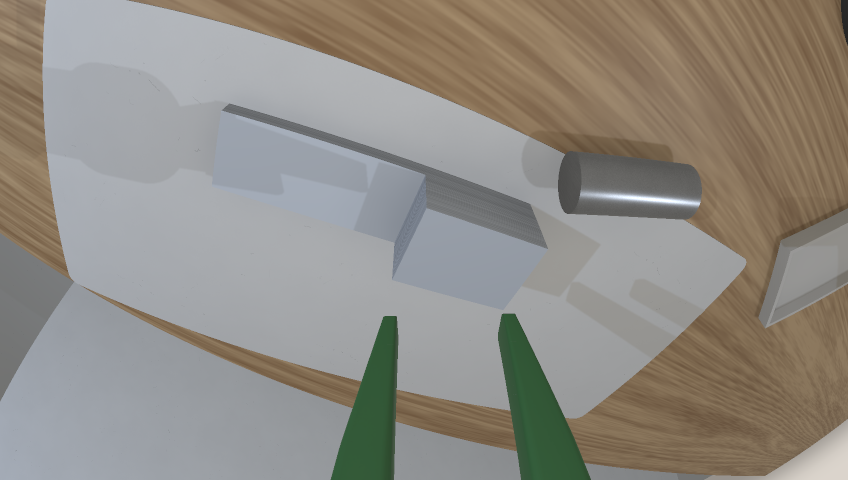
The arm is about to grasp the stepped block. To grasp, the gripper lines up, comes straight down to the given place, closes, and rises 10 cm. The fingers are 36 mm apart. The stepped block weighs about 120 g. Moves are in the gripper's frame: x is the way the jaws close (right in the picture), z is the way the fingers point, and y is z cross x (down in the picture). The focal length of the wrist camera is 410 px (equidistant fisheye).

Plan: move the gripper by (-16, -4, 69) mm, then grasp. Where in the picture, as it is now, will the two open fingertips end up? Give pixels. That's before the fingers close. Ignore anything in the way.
(368, 208) and (443, 207)

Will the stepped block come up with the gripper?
No.

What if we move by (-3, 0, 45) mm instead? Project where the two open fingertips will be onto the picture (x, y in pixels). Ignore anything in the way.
(393, 246) and (476, 245)

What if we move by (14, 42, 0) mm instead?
(435, 389) and (518, 385)

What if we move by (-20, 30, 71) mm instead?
(366, 260) and (434, 259)

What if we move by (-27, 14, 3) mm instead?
(331, 342) and (424, 343)
